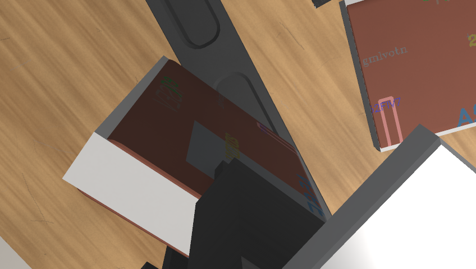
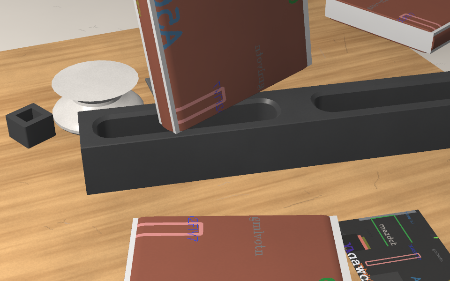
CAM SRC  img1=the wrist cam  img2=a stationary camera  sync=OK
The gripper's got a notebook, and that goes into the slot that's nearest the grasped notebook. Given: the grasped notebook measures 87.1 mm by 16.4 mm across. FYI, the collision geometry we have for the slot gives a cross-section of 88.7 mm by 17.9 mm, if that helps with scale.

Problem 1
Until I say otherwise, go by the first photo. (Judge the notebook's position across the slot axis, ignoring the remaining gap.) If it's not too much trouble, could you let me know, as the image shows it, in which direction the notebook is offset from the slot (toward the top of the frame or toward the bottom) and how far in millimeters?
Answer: Toward the top of the frame, 19.6 mm

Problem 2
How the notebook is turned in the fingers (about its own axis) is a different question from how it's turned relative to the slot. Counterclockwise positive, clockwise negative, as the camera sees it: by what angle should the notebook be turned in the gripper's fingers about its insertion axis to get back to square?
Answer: -2°

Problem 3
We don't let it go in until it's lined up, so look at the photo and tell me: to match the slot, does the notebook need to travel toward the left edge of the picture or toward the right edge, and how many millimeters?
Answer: Toward the right edge, 20.3 mm

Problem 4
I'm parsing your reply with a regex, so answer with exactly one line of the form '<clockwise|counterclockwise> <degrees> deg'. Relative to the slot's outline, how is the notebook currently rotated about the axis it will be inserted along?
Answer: counterclockwise 25 deg

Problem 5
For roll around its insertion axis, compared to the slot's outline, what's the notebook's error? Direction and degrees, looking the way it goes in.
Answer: Counterclockwise 25°

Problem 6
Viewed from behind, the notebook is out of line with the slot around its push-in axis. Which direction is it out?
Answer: Counterclockwise

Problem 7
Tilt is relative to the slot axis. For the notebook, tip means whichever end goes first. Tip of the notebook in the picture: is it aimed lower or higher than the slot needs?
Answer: higher

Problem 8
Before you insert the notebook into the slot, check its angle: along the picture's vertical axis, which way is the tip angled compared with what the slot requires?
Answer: Up

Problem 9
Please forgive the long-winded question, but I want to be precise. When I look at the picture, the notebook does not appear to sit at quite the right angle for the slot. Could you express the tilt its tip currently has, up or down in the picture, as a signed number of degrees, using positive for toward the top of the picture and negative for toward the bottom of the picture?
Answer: +7°

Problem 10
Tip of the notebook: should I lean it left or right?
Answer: Right.

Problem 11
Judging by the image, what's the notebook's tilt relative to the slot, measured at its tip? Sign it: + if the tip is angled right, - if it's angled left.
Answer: -3°
